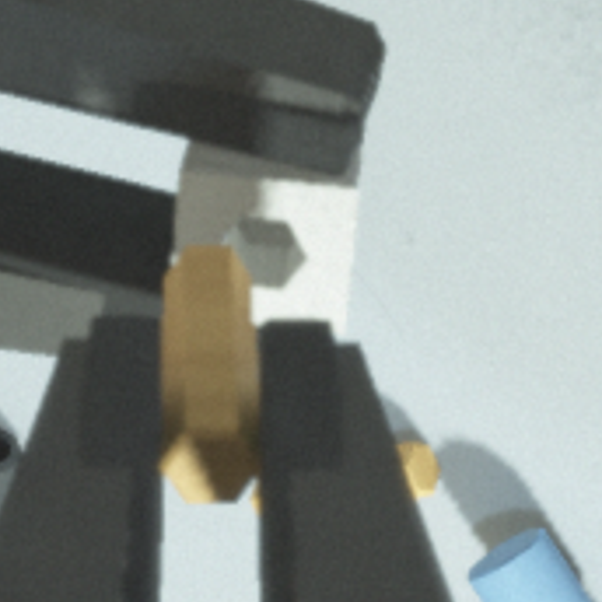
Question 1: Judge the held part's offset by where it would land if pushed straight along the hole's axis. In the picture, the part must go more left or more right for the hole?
More right
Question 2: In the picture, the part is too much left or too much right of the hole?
Too much left
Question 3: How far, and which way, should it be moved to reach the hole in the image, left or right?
4 mm right
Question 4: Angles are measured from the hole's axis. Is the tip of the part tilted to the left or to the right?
The tip is tilted to the left.
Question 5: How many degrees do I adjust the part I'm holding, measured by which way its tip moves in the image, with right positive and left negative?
7°
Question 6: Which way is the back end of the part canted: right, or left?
It's canted right.
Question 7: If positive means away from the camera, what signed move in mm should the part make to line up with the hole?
-1 mm
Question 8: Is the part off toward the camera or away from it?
away
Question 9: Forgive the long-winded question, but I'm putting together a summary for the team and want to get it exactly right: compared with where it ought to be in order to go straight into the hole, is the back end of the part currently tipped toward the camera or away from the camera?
Toward
